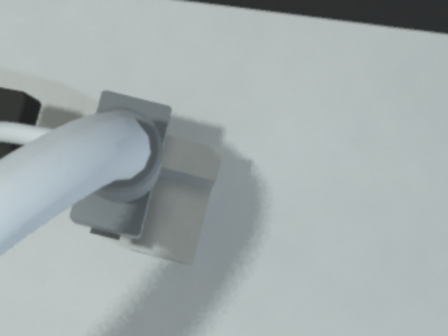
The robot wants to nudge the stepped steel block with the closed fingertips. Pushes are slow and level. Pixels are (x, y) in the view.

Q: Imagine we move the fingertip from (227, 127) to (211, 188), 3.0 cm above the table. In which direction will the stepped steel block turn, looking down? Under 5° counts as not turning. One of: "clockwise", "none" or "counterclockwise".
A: clockwise
